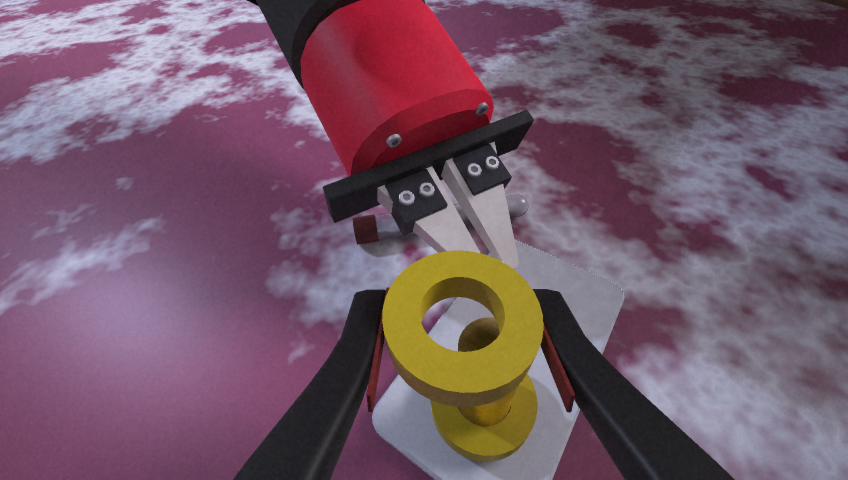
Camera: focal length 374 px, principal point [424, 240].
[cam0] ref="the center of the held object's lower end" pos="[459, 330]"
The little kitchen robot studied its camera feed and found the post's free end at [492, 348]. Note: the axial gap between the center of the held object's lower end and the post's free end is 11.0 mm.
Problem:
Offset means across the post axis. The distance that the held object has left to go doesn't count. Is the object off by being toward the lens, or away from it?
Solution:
Toward the lens, 2.6 mm.

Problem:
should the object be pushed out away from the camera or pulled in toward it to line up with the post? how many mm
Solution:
pushed out away from the camera, 2.6 mm

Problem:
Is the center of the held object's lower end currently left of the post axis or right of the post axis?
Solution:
left

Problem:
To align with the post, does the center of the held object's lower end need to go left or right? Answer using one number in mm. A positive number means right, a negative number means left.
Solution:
+8.3
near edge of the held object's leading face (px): [447, 405]
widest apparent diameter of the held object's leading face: 150 px
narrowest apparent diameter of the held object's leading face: 135 px
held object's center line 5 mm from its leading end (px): [461, 319]
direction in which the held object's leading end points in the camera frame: [0.01, 0.66, 0.75]
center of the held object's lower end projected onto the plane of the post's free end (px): [458, 351]
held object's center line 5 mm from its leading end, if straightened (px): [460, 319]
